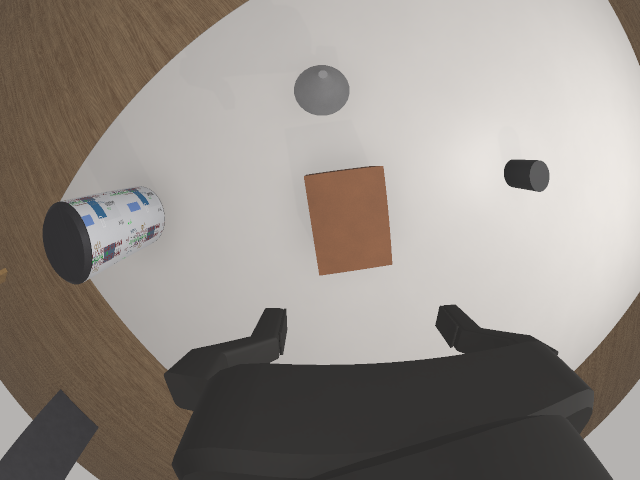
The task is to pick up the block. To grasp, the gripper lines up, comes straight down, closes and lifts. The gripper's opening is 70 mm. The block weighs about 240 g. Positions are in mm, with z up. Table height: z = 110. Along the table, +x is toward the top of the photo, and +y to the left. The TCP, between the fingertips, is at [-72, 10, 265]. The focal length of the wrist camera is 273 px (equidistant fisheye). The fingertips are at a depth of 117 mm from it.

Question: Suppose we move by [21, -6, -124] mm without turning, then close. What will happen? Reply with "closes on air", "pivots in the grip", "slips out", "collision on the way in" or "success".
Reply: success

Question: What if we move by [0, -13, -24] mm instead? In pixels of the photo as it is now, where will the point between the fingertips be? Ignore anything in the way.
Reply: [383, 295]

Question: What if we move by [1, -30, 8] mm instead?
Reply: [435, 321]

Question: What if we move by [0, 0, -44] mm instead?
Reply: [353, 280]

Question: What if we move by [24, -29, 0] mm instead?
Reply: [434, 268]

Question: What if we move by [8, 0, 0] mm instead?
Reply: [366, 304]

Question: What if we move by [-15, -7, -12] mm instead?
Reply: [372, 331]

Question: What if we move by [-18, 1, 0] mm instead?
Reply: [360, 350]

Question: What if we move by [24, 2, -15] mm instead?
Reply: [358, 257]
